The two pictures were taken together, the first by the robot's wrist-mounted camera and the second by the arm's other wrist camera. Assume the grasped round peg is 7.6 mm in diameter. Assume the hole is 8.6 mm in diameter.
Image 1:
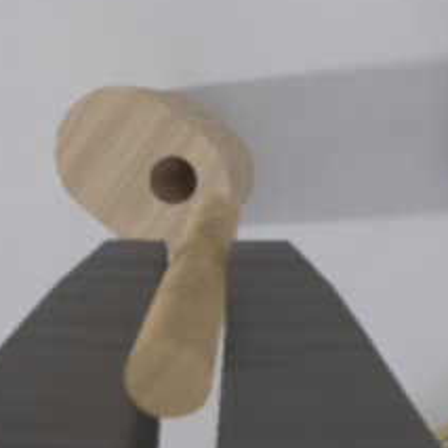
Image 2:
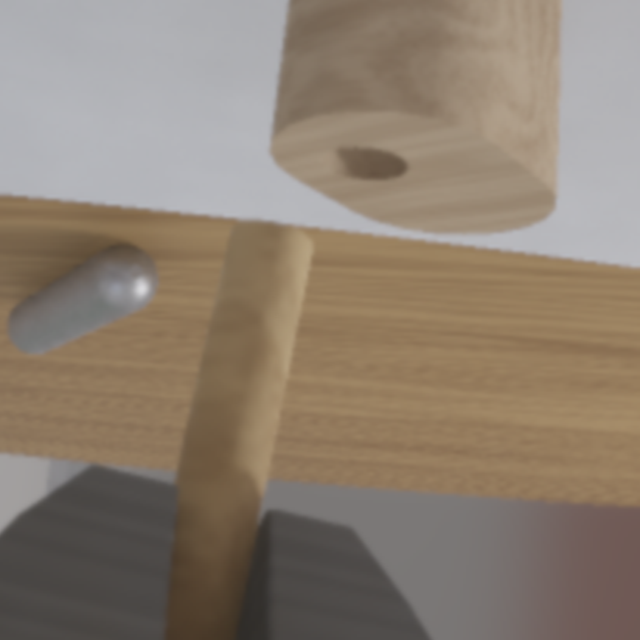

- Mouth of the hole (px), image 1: (173, 180)
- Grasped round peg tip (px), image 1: (215, 217)
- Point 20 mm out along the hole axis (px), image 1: (141, 192)
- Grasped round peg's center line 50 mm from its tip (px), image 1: (178, 345)
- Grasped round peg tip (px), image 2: (271, 239)
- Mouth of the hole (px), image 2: (365, 164)
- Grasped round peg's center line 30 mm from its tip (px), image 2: (202, 566)
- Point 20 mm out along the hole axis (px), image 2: (346, 361)
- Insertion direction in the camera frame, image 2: [0.10, -0.97, 0.22]
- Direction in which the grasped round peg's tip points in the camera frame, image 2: [0.18, -0.92, 0.35]
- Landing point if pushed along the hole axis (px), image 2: (284, 127)
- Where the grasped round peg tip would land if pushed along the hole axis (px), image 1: (227, 209)
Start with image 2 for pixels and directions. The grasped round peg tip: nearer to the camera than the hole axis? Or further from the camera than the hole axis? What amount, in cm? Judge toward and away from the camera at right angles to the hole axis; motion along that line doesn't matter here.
Nearer, 0.69 cm
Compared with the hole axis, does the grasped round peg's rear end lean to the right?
No
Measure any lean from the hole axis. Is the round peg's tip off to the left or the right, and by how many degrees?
The right, 4.7°
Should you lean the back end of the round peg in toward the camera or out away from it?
away
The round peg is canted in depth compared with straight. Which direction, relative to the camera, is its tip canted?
Away from the camera
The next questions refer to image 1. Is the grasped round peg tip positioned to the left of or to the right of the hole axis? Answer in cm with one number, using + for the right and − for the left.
+0.95
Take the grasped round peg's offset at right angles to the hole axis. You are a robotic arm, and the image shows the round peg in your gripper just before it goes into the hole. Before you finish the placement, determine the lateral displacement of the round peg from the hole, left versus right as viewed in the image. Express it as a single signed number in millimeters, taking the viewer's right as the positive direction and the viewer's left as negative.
+9.5 mm
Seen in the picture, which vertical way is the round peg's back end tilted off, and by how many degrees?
Down, 6.1°
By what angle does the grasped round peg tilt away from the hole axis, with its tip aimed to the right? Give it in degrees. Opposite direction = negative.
-6.3
